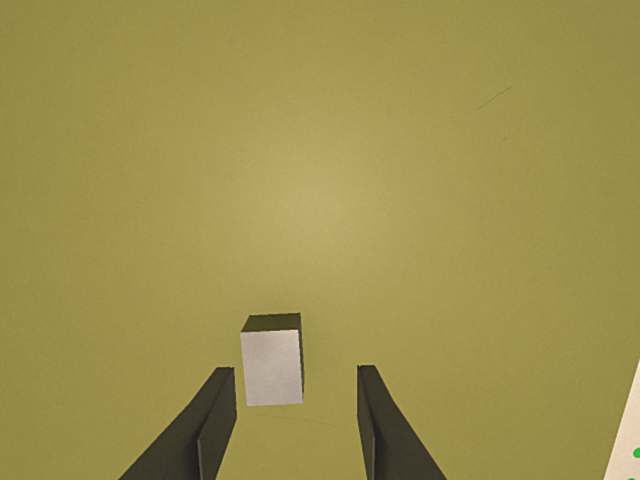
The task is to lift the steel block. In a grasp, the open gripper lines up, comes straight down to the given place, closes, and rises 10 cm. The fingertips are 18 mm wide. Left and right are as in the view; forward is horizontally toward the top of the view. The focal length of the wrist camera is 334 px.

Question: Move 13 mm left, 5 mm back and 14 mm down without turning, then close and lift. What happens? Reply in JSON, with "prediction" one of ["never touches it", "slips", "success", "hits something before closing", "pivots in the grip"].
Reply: {"prediction": "never touches it"}

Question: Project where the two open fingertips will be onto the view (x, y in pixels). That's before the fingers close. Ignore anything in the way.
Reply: (210, 383) and (316, 382)

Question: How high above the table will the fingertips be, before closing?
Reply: 22 mm

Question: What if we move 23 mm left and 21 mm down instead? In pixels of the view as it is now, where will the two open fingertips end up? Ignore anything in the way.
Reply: (189, 357) and (290, 356)

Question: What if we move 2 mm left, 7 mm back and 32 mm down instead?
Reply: (250, 362) and (342, 360)
